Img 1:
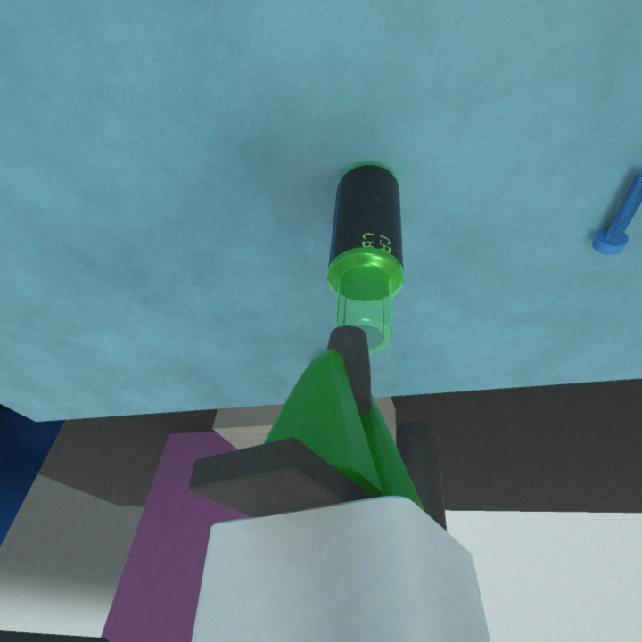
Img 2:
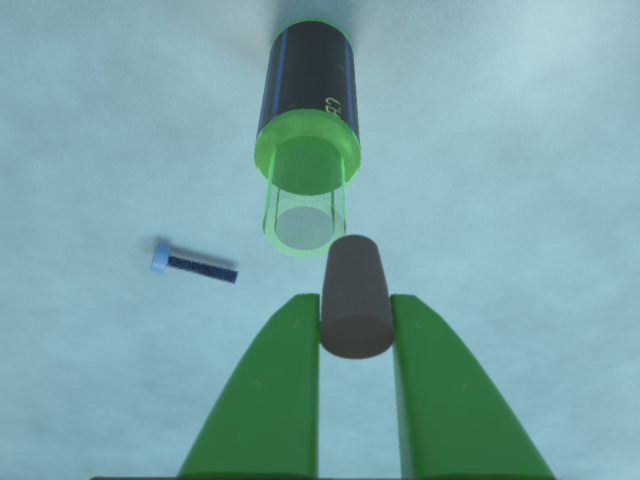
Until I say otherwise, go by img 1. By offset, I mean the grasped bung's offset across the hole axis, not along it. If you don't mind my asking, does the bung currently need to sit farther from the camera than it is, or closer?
farther
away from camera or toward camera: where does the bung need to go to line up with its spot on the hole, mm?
away from camera, 12 mm
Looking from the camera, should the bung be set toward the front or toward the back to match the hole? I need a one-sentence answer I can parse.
It should be set toward the back.
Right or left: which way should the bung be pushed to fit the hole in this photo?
It should be pushed to the right.
